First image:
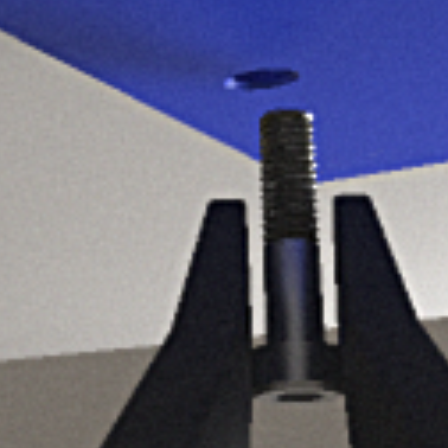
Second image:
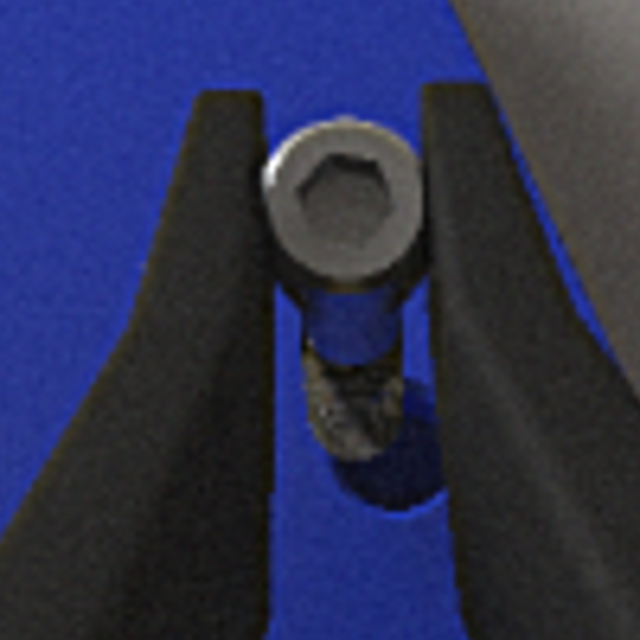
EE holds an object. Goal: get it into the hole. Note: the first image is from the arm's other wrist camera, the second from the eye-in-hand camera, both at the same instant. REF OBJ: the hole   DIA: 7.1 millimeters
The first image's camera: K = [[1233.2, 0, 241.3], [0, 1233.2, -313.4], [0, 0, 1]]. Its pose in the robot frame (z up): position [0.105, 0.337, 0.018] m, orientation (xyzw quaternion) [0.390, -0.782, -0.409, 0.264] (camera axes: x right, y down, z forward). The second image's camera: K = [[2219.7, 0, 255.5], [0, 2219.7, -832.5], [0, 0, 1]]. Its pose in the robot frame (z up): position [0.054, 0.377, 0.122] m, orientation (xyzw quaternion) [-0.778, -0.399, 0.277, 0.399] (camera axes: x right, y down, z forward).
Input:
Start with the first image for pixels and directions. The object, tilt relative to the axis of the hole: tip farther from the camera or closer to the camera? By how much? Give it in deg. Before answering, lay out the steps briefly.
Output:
If it were straight, the object would be seen about 78° from end-on
It's seen about 70° from end-on
Its rear end leans 78 - 70 = 8° closer to the camera, so its tip points farther from the camera
Answer: 8 deg farther

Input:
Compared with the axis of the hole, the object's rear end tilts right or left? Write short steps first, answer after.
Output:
Tip at (285, 117)
20 mm back along its center line: (294, 320)
If it were straight, that would be at (307, 323)
The difference has a component of 12.8 px left
At about 10.12 px/mm, that's 12.8 / 10.12 = 1.3 mm
Its rear end leans asin(1.3 / 20) = 4° that way, so its tip points right
Answer: left

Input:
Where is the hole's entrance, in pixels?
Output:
(262, 79)

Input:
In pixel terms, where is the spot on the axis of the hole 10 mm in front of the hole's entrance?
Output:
(271, 175)

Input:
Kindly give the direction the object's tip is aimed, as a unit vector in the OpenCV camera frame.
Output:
[-0.02, -0.77, 0.63]

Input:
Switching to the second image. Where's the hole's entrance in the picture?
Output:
(395, 445)

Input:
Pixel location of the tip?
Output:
(355, 408)

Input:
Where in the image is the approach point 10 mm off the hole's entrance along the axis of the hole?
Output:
(382, 354)

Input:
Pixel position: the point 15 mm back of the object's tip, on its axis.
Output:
(350, 297)

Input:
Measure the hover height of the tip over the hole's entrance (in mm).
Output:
4.2

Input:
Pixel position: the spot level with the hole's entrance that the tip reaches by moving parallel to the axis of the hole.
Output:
(361, 446)

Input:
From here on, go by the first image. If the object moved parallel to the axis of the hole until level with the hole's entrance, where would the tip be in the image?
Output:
(281, 77)

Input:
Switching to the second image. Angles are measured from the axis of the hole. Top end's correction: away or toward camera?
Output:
away

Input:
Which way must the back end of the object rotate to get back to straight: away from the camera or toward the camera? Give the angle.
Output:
Away from the camera, 8°

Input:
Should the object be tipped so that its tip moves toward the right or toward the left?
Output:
Its tip should move toward the right.
